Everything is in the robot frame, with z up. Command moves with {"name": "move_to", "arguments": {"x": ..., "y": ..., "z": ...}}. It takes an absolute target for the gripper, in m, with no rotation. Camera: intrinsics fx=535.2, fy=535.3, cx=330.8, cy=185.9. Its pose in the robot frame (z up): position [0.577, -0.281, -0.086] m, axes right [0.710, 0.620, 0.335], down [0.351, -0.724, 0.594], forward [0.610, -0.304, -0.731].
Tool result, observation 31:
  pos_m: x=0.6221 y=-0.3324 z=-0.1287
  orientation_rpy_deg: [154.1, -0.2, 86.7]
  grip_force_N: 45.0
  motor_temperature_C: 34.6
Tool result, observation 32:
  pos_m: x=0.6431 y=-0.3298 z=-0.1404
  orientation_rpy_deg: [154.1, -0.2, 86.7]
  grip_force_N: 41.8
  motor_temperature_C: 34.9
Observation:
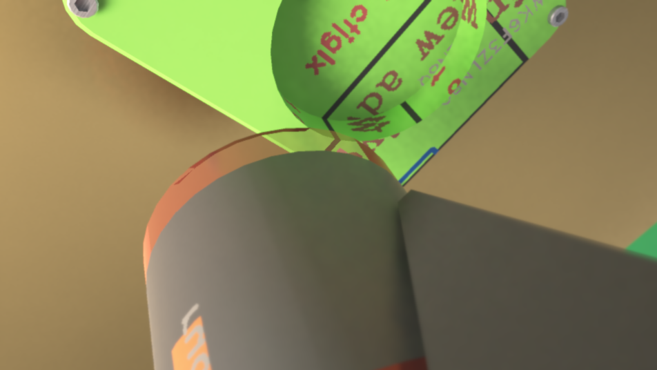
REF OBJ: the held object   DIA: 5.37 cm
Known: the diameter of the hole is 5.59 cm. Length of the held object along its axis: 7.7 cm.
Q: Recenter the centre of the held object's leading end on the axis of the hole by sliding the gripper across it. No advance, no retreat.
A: {"name": "move_to", "arguments": {"x": 0.6544, "y": -0.2878, "z": -0.1404}}
